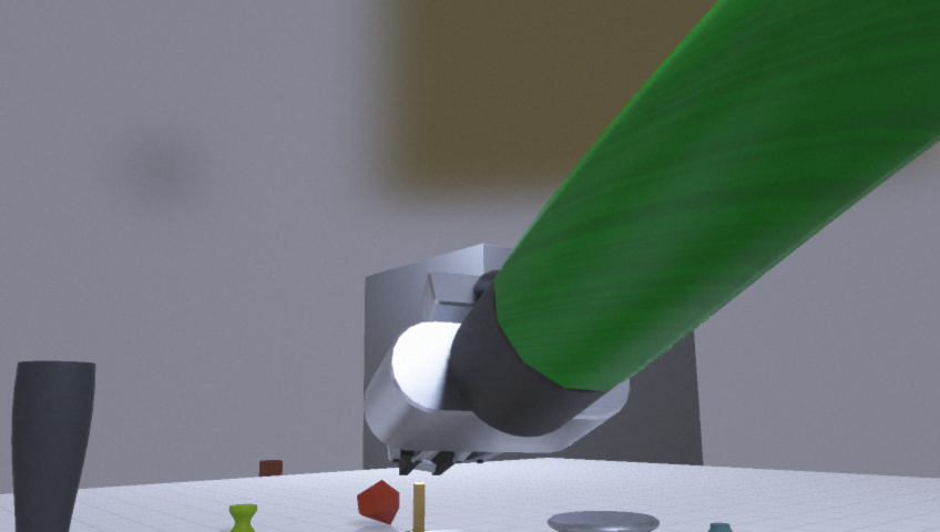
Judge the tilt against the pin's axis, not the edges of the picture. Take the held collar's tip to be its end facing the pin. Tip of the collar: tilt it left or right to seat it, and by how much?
Right by 11°

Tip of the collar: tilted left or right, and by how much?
Left by 11°
